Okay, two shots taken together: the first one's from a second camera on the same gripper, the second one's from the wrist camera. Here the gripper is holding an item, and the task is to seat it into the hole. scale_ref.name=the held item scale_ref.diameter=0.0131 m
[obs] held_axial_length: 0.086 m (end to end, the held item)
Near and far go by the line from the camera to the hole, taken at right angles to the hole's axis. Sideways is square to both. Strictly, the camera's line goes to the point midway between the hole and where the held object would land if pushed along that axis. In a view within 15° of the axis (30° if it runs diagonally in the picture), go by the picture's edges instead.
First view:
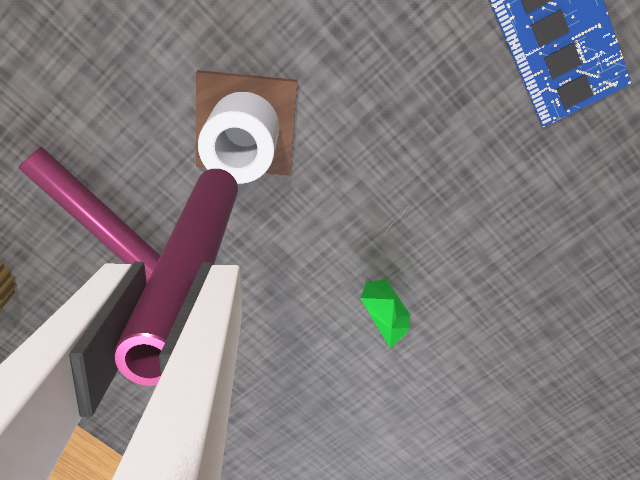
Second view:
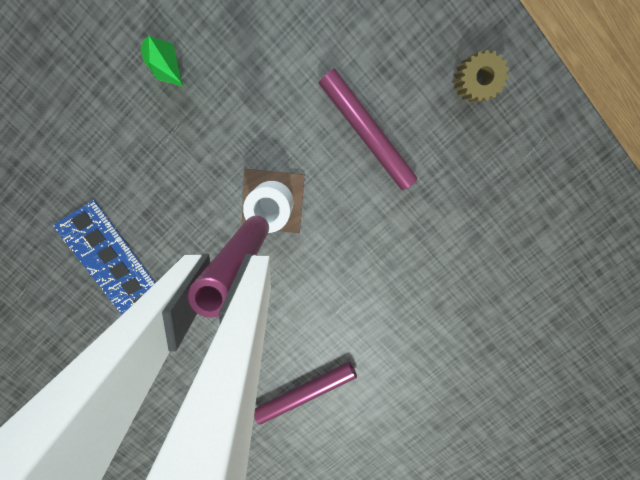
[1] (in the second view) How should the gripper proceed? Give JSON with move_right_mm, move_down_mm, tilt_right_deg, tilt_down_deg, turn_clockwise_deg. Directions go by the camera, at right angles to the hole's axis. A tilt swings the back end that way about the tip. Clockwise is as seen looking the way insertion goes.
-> {"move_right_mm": -0.6, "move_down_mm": -0.9, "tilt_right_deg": 0, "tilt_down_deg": 0, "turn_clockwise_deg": 0}
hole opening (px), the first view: (235, 148)
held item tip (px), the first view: (217, 187)
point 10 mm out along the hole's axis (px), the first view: (232, 158)
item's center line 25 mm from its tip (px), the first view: (203, 222)
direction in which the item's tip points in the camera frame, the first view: [0.02, -0.47, 0.88]
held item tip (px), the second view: (256, 227)
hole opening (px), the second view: (266, 210)
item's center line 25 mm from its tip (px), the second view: (247, 241)
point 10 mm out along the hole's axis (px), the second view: (263, 214)
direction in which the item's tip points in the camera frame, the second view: [0.02, -0.28, 0.96]
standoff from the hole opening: 38.4 mm
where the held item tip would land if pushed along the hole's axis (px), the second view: (267, 211)
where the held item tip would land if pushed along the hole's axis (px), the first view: (234, 146)
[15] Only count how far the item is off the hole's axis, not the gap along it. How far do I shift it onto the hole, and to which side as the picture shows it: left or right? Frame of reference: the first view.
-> 0.9 mm to the right
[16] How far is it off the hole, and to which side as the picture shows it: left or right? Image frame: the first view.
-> 0.9 mm to the left
